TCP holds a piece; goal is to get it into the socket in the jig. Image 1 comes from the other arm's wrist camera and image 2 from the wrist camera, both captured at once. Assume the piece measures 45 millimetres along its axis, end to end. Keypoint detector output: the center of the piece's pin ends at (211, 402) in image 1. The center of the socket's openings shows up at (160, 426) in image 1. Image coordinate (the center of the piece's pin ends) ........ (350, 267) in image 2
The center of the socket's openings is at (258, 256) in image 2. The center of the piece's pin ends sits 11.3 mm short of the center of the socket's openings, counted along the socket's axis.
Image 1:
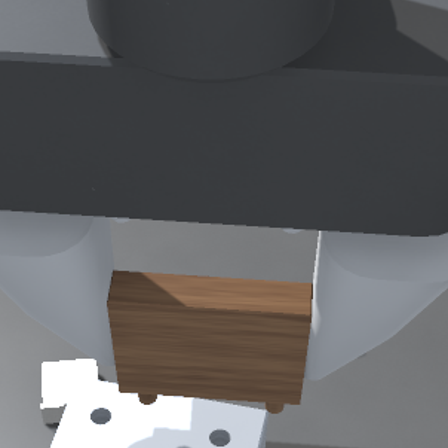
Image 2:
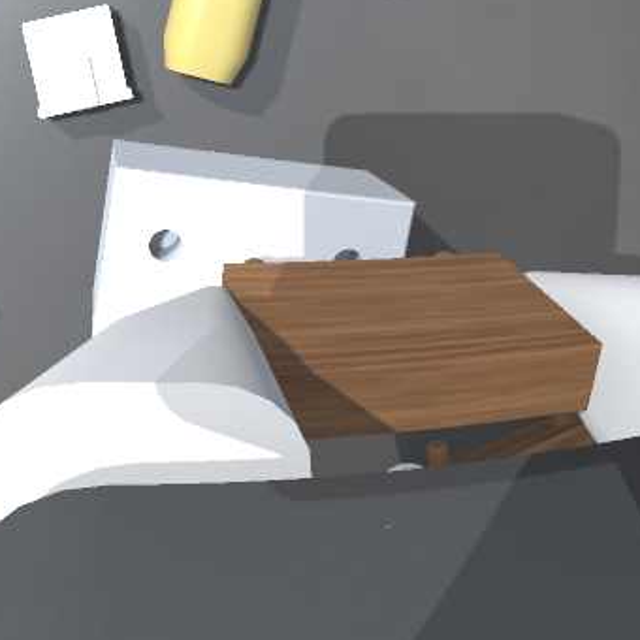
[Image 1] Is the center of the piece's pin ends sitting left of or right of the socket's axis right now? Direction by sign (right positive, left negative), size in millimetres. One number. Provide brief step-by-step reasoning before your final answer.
Leading end at (211, 402), socket at (160, 426)
Gap along the axis ≈ 11.3 mm
Pushed straight in, it lands at (210, 428)
Its miss has a component of 50.4 px right
Scale that way ≈ 3.55 px/mm
Offset = 50.4 / 3.55 = 14.2 mm
Answer: +14.2

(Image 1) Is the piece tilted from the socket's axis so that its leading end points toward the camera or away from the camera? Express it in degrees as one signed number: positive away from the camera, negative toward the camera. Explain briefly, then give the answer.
If it were straight, the piece would be seen about 39° from end-on
It's seen about 35° from end-on
Its back end leans 39 - 35 = 4° toward the camera, so its leading end points away from the camera
Answer: +4

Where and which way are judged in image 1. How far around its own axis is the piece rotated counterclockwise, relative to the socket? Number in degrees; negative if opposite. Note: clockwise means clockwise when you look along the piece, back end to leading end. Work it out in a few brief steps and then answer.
Across its leading end, its midline runs from (138, 397) to (283, 407)
Matched to the socket, that would run from (140, 390) to (282, 415)
So it's rolled about 7° counterclockwise
Answer: +7

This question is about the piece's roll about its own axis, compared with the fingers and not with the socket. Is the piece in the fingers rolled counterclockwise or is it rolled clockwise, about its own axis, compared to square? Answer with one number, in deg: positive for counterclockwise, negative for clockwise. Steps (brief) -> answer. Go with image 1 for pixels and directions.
Across its leading end, its midline runs from (138, 397) to (283, 407)
Square in the fingers, that would run from (138, 397) to (283, 407)
So it's rolled about 0°
Answer: 0

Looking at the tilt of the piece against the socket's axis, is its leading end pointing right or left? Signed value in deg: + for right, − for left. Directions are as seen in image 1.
+1

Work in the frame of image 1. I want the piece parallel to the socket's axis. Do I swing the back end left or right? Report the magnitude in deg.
Right, 1 degree
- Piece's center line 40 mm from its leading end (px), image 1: (210, 306)
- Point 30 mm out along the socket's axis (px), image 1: (156, 355)
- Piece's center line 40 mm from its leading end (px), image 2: (427, 378)
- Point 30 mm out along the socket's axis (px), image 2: (293, 313)
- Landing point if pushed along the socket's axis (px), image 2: (333, 249)
